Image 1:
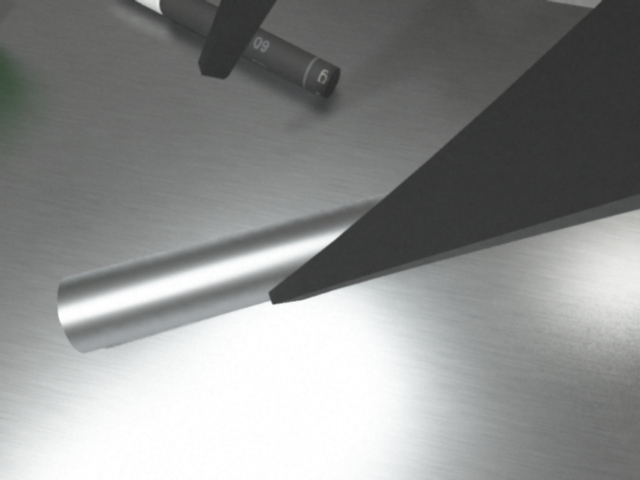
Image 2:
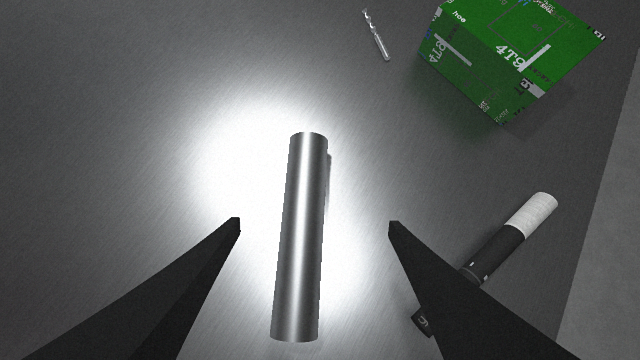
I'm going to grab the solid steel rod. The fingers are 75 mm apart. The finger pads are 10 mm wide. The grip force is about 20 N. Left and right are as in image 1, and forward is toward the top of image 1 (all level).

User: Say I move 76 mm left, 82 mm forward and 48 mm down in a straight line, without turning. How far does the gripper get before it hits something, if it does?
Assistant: All the way
